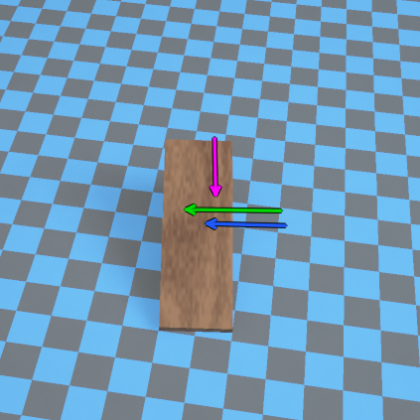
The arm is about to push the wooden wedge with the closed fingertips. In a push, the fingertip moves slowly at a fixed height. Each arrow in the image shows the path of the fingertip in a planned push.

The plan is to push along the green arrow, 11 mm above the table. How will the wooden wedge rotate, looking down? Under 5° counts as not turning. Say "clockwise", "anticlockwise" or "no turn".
anticlockwise
